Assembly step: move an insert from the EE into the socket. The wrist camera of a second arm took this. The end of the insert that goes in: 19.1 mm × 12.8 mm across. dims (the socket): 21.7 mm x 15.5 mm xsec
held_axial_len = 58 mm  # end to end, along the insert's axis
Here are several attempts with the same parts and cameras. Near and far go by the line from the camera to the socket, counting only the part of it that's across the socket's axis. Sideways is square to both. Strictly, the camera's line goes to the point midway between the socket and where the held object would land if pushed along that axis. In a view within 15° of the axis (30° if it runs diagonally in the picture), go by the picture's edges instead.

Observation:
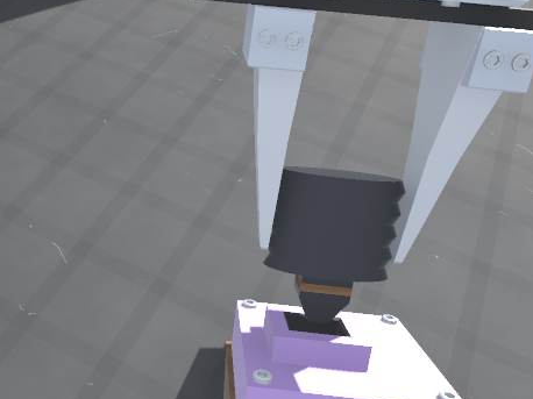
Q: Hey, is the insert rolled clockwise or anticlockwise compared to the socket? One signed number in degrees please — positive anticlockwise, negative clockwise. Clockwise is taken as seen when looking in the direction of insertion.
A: 0
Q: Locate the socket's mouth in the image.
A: (315, 323)

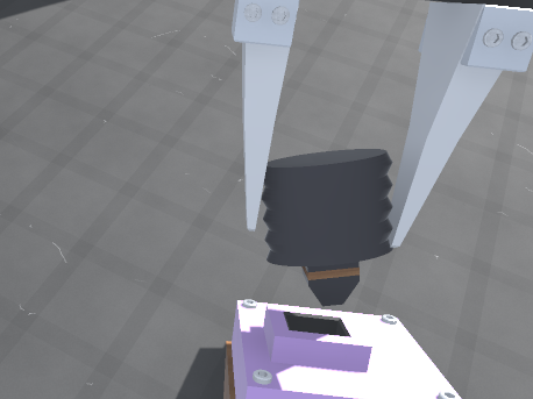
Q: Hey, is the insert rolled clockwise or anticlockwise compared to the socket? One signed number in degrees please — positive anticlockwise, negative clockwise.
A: 1
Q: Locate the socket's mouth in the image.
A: (315, 323)

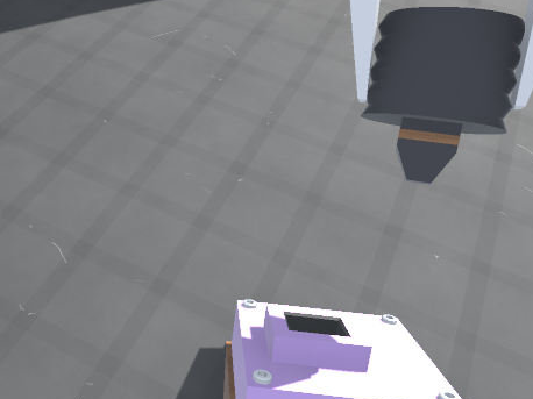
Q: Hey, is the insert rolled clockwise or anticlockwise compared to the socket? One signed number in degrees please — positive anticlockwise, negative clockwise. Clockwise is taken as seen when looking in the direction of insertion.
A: -19
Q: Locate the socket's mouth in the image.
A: (315, 323)

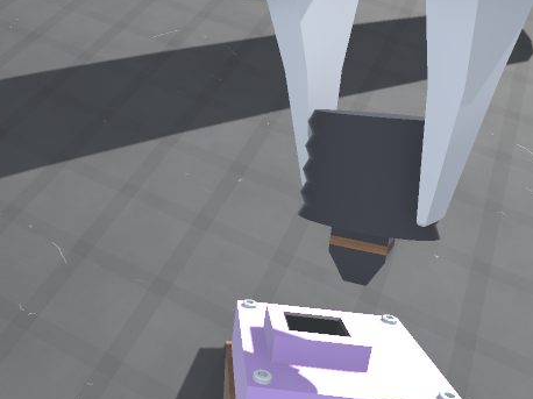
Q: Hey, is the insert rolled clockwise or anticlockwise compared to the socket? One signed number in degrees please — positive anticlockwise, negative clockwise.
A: -29
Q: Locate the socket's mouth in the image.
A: (315, 323)

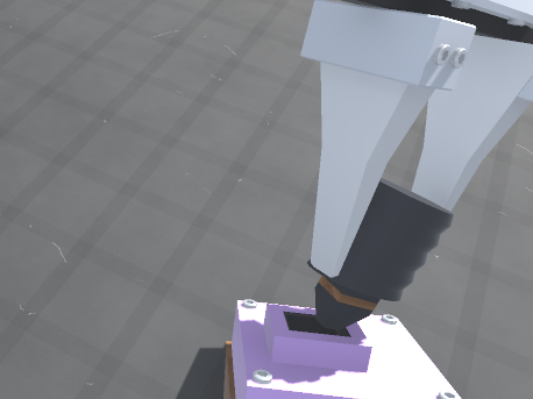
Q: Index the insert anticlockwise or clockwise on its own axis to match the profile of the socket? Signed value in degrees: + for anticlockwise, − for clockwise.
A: -26
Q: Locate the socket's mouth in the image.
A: (315, 323)

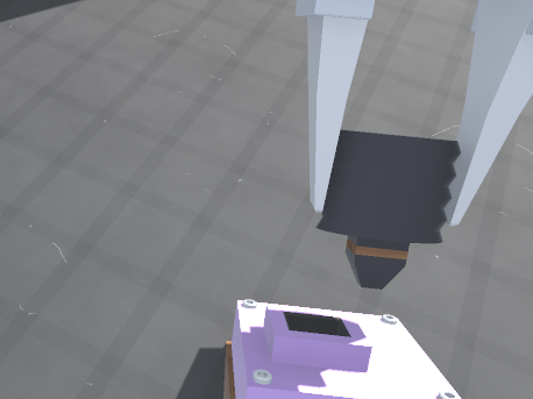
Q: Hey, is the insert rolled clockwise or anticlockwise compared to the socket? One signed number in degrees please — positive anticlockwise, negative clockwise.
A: 0
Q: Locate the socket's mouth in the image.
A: (315, 323)

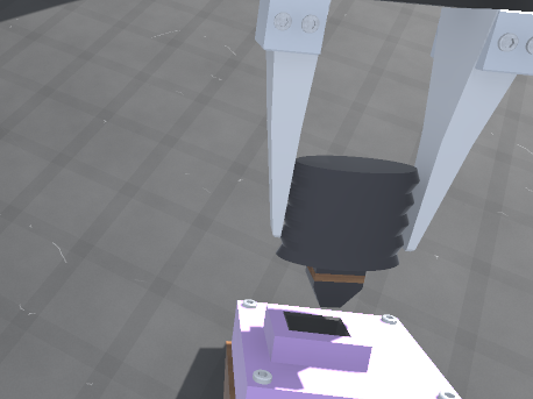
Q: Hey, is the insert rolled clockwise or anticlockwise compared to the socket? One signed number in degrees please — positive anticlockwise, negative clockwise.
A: 5
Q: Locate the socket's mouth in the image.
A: (315, 323)

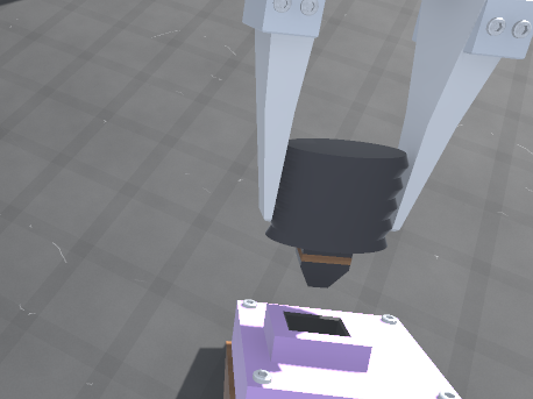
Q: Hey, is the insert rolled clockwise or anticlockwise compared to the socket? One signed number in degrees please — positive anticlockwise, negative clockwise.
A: 2
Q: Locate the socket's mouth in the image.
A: (315, 323)
